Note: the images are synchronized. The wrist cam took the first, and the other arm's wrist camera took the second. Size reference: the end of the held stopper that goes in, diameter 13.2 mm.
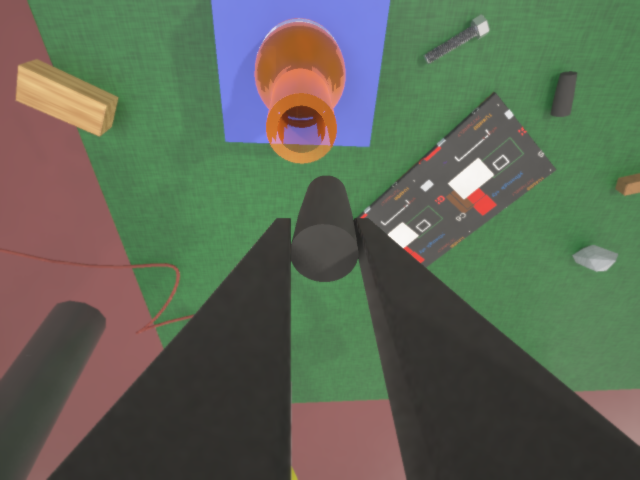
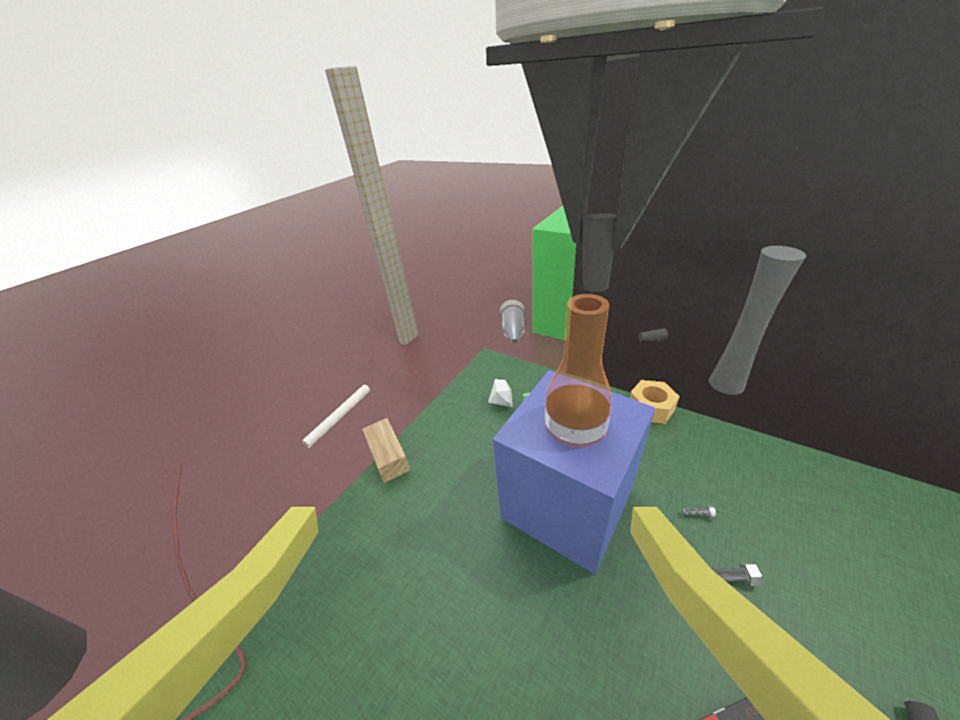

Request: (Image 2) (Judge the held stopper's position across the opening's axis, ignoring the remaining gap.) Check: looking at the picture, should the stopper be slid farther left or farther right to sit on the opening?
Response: Farther left

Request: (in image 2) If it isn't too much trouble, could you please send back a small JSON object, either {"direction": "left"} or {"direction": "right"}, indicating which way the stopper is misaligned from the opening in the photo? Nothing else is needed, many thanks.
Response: {"direction": "right"}

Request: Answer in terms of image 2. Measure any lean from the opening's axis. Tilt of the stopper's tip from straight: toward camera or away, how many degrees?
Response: Toward, 7°

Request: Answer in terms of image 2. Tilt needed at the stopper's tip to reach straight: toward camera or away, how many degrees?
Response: Away, 7°

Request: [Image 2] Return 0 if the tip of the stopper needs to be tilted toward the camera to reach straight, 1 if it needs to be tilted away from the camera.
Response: 1

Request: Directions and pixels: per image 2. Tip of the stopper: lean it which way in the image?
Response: Left

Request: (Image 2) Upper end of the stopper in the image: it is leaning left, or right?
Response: left

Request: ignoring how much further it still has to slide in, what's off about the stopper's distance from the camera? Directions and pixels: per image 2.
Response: it's too close

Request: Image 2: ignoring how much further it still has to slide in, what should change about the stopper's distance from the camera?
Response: make it farther

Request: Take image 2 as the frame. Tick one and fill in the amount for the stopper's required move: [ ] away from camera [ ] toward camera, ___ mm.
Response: Away from camera, 13.5 mm
